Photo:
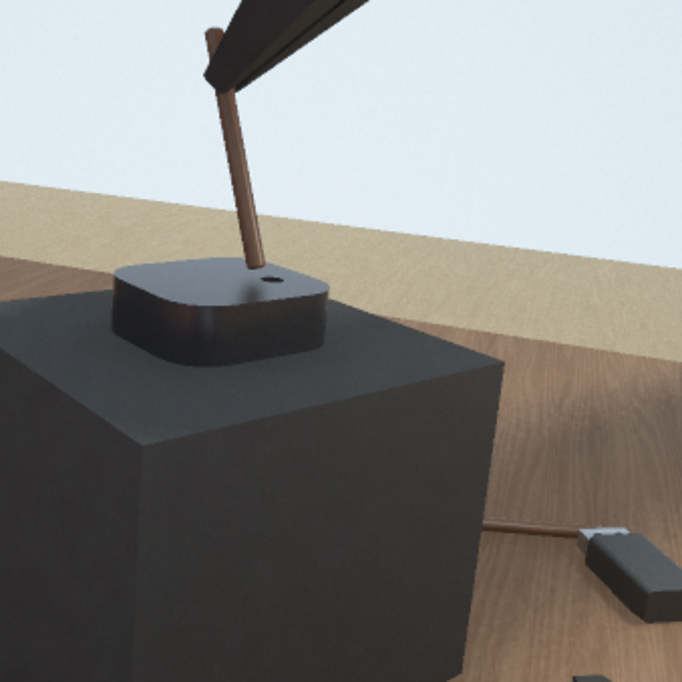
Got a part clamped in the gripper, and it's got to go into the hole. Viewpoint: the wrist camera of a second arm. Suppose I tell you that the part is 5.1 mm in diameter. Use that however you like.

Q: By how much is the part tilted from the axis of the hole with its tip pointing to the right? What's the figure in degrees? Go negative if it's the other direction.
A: 14.5

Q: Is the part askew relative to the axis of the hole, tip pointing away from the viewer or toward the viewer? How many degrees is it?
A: Toward, 12.0°

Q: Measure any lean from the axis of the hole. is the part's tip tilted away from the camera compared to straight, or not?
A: no

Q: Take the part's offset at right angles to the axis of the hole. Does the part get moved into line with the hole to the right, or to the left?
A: right

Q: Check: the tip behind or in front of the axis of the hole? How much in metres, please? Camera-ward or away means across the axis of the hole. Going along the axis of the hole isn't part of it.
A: Hard to tell from this view: somewhere between 0.0040 m in front and 0.0060 m behind. A closer look or another angle would help.
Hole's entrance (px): [271, 279]
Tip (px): [256, 268]
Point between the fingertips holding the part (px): [218, 85]
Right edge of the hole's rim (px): [283, 280]
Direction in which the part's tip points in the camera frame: [0.18, 0.98, 0.02]
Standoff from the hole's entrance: 0.0025 m
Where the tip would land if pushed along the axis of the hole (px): [256, 278]
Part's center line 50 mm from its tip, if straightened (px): [270, 75]
